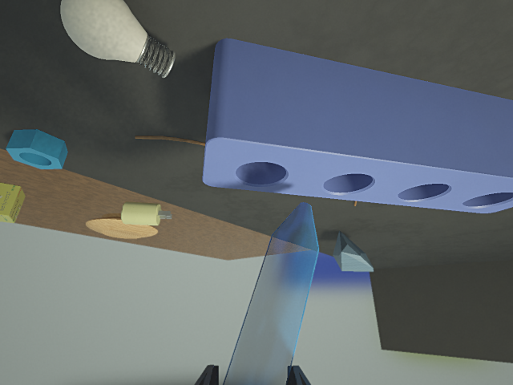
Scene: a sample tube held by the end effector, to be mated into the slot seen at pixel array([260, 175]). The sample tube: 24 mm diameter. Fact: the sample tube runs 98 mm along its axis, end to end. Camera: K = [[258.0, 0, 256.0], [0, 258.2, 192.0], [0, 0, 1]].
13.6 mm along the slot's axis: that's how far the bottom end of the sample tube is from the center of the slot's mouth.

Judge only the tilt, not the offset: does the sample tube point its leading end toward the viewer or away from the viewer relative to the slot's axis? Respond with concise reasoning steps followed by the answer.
If it were straight, the sample tube would be seen about 70° from end-on
It's seen about 64° from end-on
Its rear end leans 70 - 64 = 6° toward the viewer, so its leading end points away from the viewer
Answer: Away
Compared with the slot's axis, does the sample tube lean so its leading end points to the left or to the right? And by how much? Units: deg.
18° right
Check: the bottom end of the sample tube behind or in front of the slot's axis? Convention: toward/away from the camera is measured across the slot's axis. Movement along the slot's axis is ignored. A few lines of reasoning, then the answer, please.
Leading end at (305, 205), slot at (260, 175)
Gap along the axis ≈ 13.6 mm
Pushed straight in, it lands at (303, 181)
Its miss has a component of 8.1 px away from the viewer
Scale that way ≈ 0.82 px/mm
Offset = 8.1 / 0.82 = 9.9 mm
Answer: Behind
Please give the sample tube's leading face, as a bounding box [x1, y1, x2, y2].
[300, 202, 311, 208]
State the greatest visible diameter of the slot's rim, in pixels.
51
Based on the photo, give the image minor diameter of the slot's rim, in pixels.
23
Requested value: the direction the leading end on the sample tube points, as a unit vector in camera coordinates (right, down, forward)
[0.33, -0.84, 0.43]
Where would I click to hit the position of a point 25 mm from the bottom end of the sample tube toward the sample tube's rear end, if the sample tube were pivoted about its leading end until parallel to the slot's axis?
(309, 253)
